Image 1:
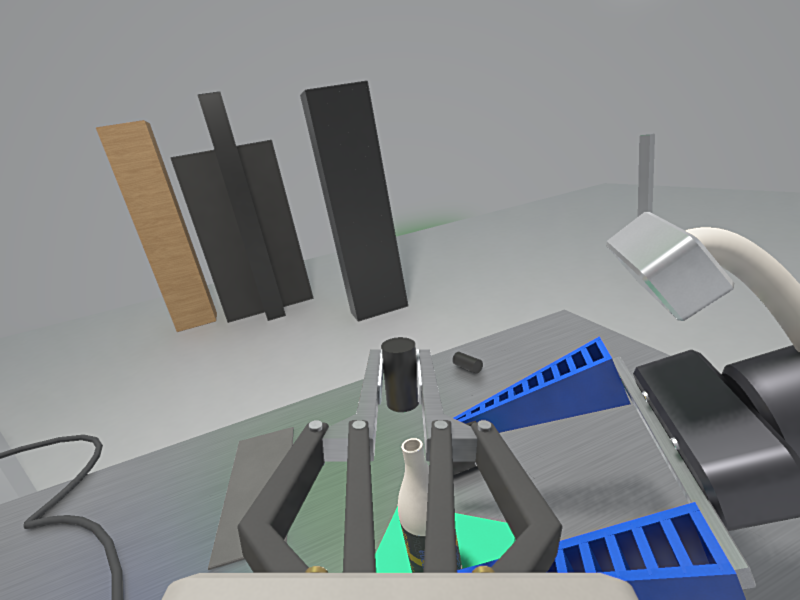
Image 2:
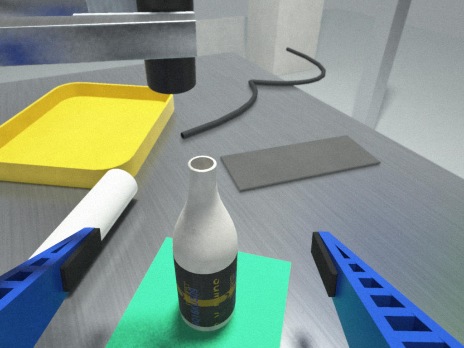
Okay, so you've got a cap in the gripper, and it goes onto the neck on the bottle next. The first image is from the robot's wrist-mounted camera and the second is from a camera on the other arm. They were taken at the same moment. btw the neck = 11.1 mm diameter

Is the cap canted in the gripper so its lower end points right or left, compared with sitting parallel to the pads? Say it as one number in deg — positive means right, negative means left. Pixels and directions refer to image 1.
4
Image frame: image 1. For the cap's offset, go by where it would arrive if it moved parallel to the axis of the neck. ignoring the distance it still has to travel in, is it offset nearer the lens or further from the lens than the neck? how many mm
nearer the lens, 8.9 mm
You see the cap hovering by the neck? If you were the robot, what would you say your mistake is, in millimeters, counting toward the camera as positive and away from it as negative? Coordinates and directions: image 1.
+8.9 mm
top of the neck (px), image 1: [411, 445]
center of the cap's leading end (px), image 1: [402, 403]
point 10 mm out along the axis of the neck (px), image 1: [408, 429]
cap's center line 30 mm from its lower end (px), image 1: [398, 347]
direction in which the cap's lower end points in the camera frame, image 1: [0.07, 0.93, 0.35]
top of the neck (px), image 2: [202, 163]
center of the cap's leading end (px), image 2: [172, 83]
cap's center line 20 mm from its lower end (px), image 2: [166, 19]
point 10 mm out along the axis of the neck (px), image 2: [201, 140]
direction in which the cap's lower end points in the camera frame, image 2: [-0.04, 0.75, 0.66]
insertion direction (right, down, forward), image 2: [-0.02, 0.81, 0.58]
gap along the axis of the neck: 32.7 mm
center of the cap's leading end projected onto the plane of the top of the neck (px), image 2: [179, 165]
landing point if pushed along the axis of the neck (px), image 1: [413, 456]
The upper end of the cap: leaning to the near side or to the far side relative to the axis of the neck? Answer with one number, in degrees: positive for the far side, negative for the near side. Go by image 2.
-6
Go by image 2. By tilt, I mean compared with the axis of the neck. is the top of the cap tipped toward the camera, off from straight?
yes
